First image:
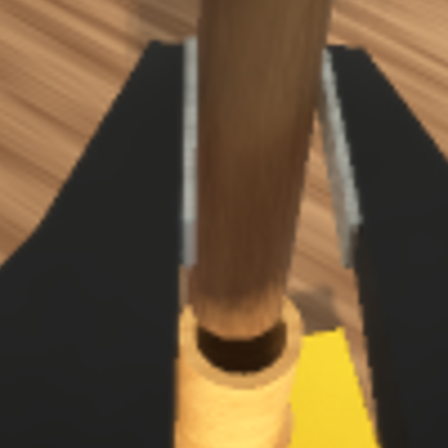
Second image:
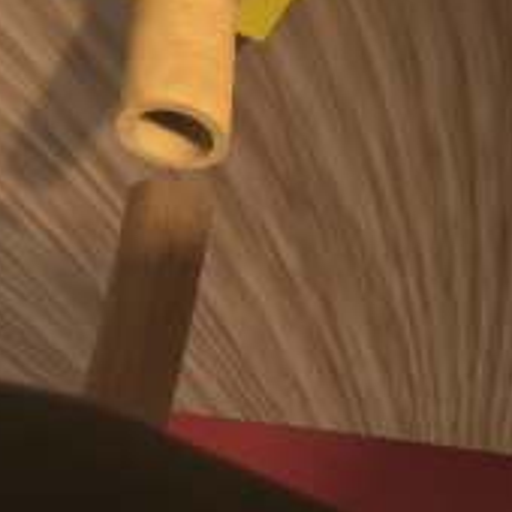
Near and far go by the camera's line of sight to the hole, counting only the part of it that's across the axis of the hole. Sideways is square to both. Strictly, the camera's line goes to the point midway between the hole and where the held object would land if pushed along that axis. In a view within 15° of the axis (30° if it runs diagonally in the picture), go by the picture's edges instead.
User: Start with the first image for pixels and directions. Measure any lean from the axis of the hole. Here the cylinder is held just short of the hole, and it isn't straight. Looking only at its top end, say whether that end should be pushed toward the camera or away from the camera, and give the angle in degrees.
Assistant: Toward the camera, 3°
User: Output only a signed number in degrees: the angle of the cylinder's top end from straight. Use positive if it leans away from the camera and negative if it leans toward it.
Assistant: 3
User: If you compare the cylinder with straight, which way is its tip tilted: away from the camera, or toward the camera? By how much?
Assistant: Toward the camera, 3 degrees
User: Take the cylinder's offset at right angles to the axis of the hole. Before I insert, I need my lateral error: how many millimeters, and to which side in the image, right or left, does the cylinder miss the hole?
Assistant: 1.2 mm, left
